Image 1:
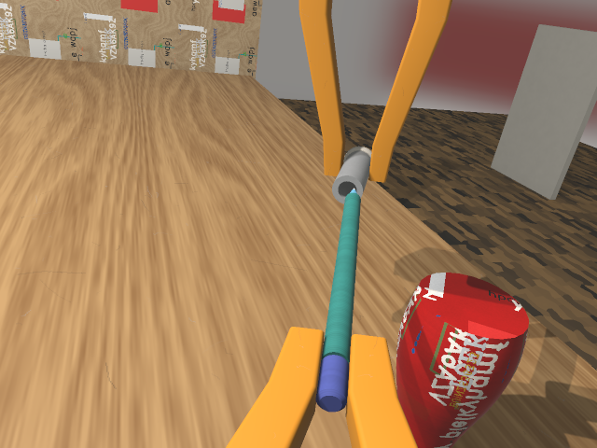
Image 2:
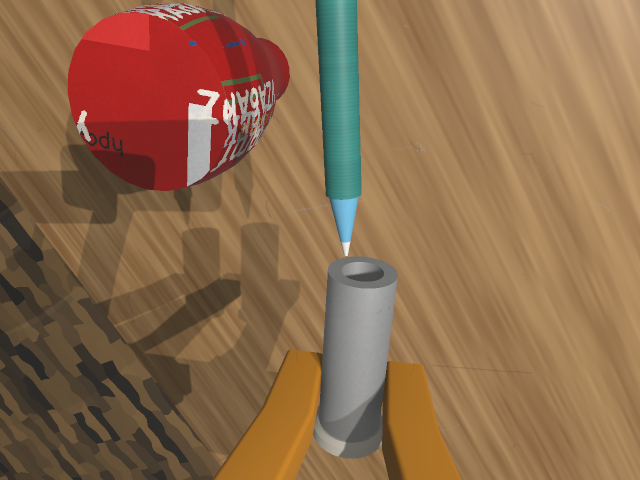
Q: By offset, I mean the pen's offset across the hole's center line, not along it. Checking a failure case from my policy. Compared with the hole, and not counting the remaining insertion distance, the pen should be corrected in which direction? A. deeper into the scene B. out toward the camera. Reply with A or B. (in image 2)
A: A
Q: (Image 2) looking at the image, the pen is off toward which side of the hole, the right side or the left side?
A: the left side
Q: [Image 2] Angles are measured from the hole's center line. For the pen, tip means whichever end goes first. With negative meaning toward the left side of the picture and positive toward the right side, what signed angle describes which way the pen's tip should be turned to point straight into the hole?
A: -6°
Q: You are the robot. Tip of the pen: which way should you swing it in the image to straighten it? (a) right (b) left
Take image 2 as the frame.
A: b
